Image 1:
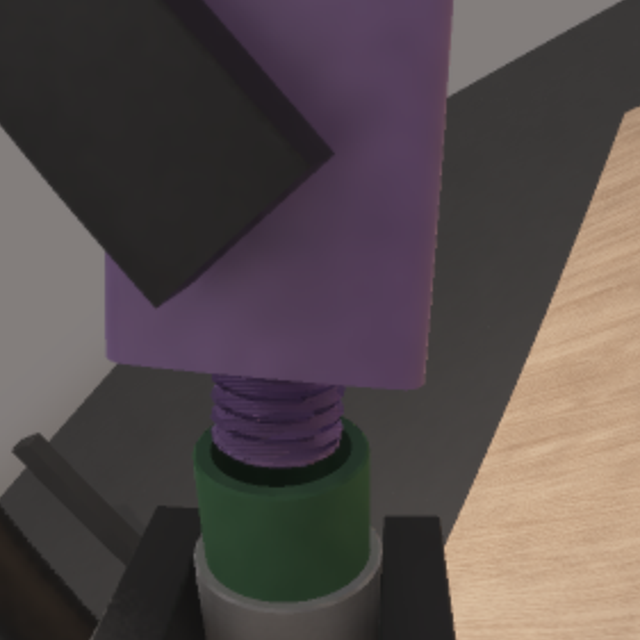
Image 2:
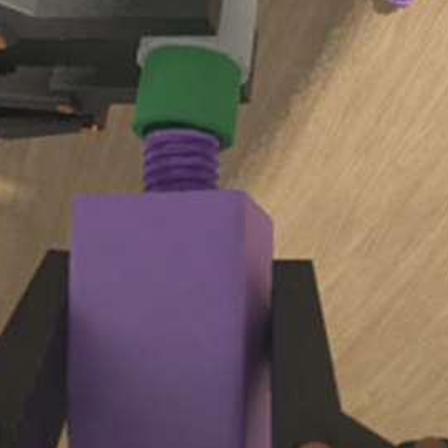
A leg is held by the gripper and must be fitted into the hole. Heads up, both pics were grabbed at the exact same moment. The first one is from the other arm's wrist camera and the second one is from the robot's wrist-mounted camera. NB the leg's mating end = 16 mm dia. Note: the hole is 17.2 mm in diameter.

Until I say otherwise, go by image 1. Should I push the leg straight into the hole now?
Not yet. Swing the leg's back end 5 degrees left and 5 degrees closer to the camera, pivoting on its tip. Then push it straight in.
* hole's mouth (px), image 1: (280, 446)
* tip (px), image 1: (276, 439)
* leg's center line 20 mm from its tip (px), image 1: (282, 280)
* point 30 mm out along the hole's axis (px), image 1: (268, 208)
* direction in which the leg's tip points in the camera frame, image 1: [-0.07, 0.97, 0.23]
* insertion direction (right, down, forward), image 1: [0.00, 0.95, 0.32]
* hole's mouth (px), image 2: (182, 137)
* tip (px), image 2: (181, 140)
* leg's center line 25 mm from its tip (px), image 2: (178, 261)
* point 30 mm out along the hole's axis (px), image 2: (161, 280)
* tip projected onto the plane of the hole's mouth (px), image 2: (182, 136)
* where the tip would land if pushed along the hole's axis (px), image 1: (276, 446)

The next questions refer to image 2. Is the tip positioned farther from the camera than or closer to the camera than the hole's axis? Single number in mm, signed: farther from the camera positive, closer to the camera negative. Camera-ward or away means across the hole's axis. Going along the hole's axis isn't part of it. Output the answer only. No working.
-0.5
